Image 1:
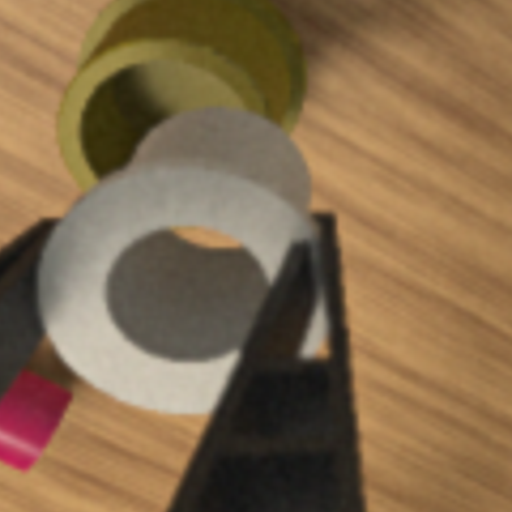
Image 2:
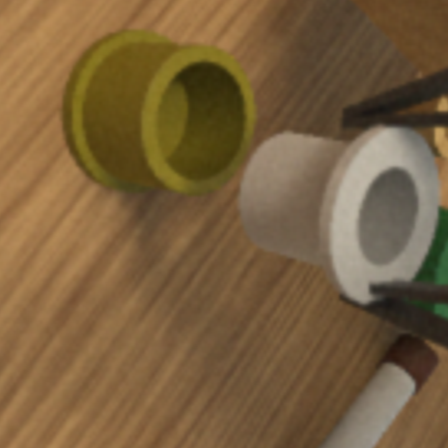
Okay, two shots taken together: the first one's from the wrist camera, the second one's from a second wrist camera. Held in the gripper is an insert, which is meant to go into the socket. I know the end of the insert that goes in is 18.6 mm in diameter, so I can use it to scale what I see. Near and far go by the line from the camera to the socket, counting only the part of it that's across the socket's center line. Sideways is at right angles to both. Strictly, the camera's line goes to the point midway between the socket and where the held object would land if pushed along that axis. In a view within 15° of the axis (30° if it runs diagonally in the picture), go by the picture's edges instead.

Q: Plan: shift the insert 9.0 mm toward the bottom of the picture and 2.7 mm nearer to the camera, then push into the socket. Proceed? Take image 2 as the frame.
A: Not yet. That move goes the wrong way. Move the insert 9.0 mm toward the top of the picture and 2.7 mm nearer to the camera. Then guide it straight in.
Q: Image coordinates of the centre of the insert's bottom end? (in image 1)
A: [221, 188]
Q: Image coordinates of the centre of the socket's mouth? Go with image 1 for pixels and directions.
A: [167, 138]
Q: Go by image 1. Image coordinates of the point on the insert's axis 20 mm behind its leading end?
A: [188, 295]
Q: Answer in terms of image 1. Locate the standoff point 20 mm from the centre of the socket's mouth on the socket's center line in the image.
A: [127, 224]
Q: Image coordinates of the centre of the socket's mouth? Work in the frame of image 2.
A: [203, 121]
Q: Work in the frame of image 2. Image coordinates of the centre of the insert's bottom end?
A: [282, 192]
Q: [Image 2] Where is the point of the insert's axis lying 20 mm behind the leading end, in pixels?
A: [388, 216]
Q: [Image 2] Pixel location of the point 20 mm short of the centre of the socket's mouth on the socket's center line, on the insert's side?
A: [292, 134]
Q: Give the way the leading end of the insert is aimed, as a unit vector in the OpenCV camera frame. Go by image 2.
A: [-0.71, -0.18, 0.69]
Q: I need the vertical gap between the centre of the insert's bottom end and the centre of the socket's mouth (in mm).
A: 17.5 mm
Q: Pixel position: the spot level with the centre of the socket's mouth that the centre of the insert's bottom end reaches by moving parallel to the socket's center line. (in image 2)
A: [205, 176]
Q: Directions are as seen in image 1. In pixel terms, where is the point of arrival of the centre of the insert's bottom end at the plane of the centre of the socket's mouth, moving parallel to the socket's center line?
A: [244, 117]
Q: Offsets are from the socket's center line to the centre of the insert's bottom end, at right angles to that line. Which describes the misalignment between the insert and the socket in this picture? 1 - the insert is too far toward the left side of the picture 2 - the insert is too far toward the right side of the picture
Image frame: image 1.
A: 2
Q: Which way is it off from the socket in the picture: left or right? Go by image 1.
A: Right
